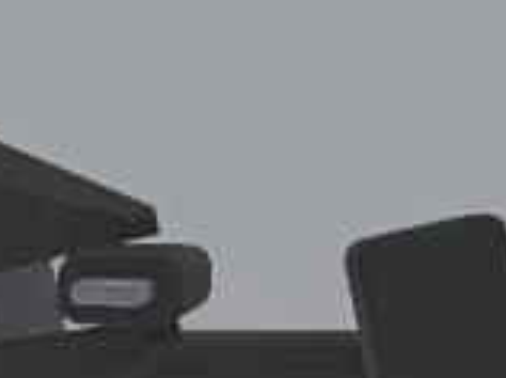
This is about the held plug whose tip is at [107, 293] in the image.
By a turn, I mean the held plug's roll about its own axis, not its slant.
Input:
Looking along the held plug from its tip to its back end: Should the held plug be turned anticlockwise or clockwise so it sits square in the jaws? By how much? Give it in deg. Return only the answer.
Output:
anticlockwise, 14°
